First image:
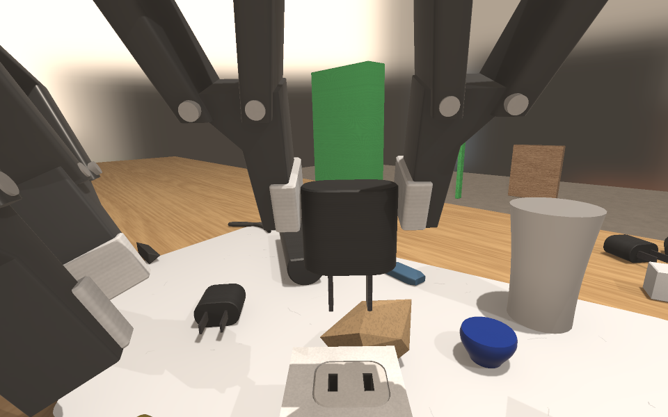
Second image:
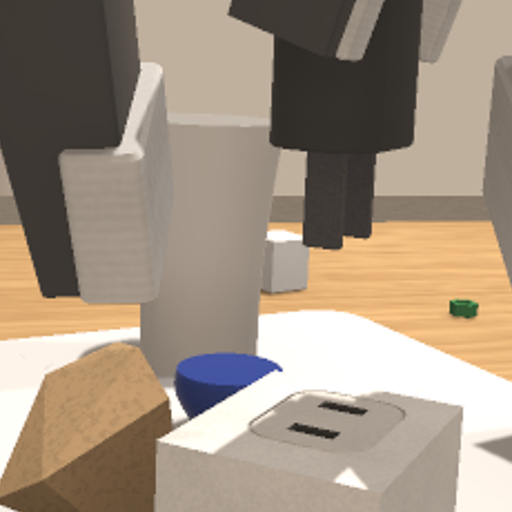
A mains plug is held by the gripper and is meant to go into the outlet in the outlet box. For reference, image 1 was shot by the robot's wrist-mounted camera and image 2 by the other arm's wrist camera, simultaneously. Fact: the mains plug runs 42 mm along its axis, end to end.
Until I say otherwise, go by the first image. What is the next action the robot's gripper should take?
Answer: It's lined up and straight, so slide it straight in.
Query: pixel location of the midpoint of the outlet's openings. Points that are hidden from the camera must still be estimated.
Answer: [350, 382]
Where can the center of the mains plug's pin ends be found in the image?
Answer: [350, 306]
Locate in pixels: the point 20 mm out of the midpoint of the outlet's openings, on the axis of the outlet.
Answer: [350, 333]
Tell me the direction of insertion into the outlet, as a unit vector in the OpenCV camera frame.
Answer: [0.02, 0.97, 0.25]
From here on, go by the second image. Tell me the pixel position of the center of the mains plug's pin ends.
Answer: [337, 242]
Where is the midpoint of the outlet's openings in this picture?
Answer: [328, 419]
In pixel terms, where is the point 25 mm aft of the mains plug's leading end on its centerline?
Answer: [346, 87]
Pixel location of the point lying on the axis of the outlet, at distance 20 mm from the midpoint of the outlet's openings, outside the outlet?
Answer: [335, 303]
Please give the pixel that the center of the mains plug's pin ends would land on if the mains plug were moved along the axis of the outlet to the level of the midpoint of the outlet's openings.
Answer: [327, 418]
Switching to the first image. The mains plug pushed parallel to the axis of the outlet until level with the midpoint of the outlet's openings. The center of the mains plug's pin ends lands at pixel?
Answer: [351, 381]
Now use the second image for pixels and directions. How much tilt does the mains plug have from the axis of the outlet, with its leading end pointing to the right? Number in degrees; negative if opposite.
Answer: 0
